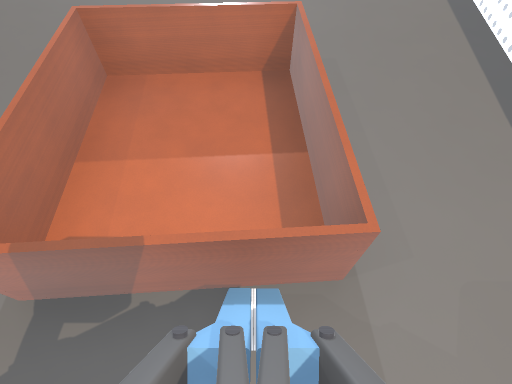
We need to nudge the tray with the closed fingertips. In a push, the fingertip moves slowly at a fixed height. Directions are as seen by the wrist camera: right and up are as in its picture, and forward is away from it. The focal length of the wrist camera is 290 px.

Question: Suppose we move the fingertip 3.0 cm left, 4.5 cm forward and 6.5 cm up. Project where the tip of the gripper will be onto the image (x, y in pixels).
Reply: (202, 163)

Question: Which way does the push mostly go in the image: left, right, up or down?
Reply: up

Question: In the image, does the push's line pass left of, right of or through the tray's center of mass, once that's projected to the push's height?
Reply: Through it

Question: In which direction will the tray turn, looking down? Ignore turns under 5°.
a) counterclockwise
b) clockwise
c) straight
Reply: c

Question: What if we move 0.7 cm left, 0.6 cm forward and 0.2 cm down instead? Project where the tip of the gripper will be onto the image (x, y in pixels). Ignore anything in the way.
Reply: (238, 308)

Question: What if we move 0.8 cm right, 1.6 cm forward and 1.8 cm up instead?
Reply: (270, 256)
